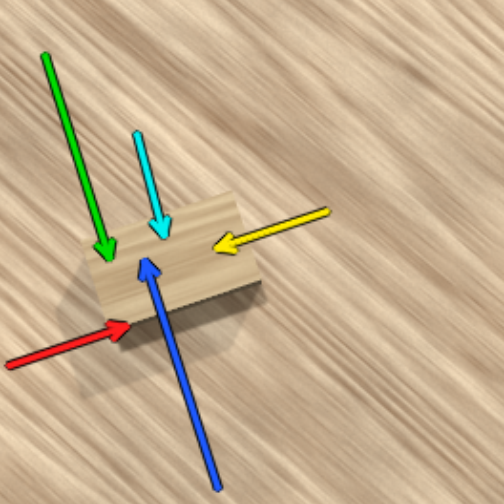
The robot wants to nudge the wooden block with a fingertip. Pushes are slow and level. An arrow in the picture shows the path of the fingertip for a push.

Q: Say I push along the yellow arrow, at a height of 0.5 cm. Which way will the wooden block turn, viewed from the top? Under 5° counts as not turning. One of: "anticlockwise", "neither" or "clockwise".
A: neither
